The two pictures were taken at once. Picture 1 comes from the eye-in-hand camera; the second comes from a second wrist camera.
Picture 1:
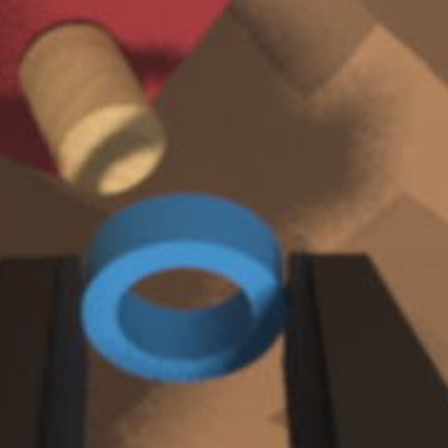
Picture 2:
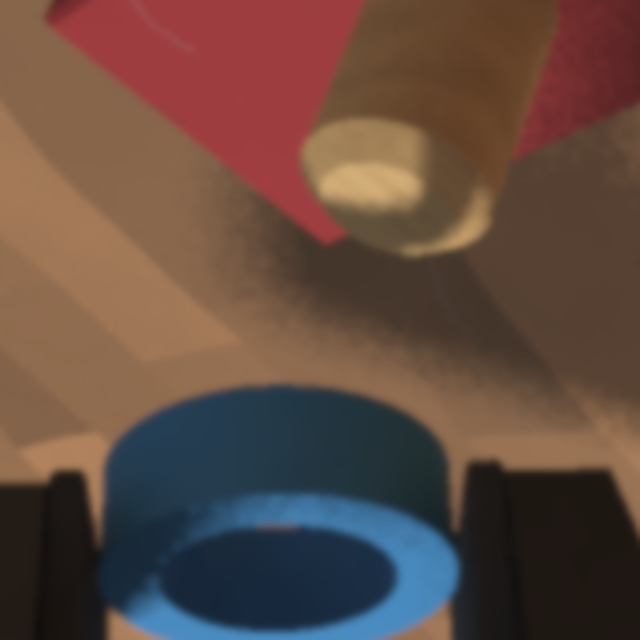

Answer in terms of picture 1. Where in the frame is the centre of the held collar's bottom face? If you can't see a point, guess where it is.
(183, 264)
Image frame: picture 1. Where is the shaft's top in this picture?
(117, 161)
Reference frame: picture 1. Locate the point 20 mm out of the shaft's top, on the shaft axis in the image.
(176, 276)
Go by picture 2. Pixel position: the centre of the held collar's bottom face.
(276, 472)
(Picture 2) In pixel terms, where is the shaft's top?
(386, 209)
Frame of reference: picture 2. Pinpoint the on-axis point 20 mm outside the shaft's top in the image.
(289, 465)
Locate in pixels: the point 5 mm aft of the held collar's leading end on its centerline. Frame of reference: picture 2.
(277, 547)
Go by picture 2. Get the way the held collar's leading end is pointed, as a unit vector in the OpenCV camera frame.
[-0.03, -0.80, 0.60]
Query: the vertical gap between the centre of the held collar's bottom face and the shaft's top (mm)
20 mm
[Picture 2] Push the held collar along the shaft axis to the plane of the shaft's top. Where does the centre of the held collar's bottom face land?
(373, 218)
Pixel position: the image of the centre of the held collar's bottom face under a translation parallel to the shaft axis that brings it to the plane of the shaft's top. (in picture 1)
(124, 150)
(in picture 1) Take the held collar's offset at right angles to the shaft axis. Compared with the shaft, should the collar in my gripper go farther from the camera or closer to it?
It should go farther from the camera.
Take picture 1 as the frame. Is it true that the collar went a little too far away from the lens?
No
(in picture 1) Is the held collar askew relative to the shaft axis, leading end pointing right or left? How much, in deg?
right, 18.9 deg
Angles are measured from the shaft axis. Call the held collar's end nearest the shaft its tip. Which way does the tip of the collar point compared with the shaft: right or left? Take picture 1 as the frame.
Right
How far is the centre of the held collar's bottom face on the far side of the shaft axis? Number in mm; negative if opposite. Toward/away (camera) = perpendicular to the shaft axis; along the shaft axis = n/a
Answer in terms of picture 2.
1
